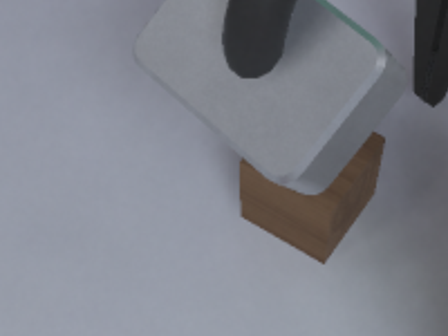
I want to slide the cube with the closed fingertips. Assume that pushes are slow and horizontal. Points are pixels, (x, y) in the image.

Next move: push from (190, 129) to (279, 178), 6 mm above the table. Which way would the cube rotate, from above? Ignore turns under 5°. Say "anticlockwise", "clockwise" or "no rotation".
no rotation
